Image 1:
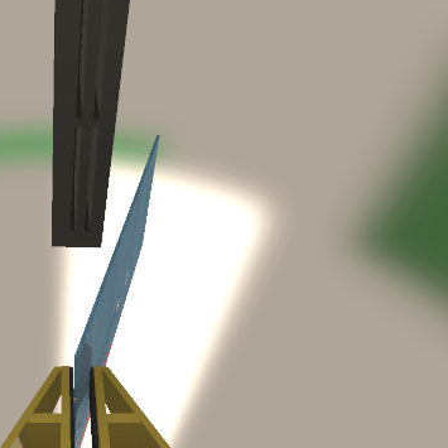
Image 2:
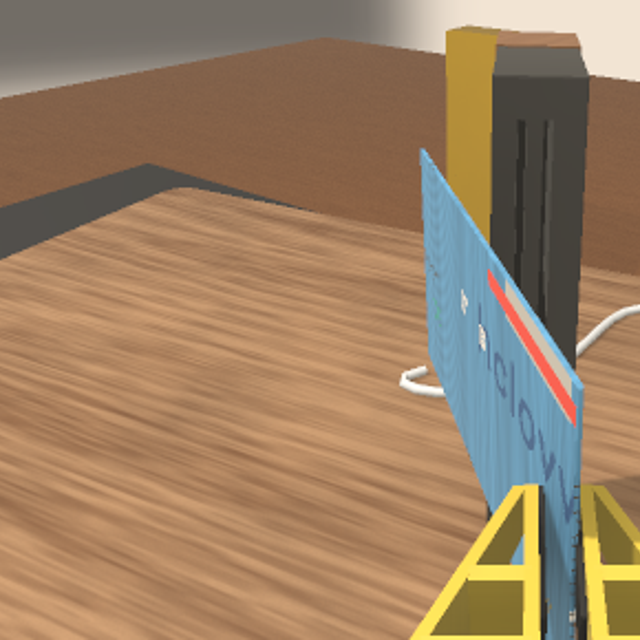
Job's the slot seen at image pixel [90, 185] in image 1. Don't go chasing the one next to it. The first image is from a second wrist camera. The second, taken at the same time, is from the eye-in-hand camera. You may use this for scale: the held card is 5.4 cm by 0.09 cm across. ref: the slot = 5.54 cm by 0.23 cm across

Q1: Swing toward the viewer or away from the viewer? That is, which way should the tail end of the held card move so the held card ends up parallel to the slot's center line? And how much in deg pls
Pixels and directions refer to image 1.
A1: 6 degrees away
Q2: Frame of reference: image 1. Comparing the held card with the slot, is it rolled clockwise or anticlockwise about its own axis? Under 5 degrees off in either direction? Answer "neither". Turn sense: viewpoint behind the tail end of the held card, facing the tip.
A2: neither
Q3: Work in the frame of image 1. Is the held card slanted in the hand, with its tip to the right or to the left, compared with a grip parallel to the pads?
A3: right
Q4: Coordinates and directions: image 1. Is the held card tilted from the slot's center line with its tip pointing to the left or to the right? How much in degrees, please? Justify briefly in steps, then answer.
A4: Tip at (149, 194)
50 mm back along its center line: (115, 297)
If it were straight, that would be at (175, 312)
The difference has a component of 58.2 px to the left
At about 3.46 px/mm, that's 58.2 / 3.46 = 16.8 mm
Its tail end leans asin(16.8 / 50) = 20° that way, so its tip points to the right
Final answer: 20 degrees right
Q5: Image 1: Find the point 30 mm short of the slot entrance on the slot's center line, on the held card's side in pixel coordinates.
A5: (94, 242)
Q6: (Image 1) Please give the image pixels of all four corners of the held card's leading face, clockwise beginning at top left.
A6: (156, 137), (159, 138), (143, 241), (141, 241)
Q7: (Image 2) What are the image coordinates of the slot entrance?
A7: (519, 227)
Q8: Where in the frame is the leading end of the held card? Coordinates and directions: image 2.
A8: (426, 255)
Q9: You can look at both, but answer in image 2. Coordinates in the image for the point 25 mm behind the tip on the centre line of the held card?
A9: (454, 312)
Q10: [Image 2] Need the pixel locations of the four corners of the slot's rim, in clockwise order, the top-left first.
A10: (517, 120), (527, 120), (521, 326), (512, 326)
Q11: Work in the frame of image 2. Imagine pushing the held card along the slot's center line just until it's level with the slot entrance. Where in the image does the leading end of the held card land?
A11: (430, 239)
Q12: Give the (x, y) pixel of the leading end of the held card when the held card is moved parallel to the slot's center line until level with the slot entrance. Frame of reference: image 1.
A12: (146, 179)
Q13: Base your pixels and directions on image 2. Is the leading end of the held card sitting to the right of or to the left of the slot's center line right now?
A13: left
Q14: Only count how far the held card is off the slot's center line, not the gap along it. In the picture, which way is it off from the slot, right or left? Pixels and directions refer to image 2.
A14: left
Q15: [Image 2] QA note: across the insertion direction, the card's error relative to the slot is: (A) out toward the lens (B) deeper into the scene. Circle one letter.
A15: B
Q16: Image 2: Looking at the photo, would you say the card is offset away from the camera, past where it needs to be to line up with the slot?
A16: Yes
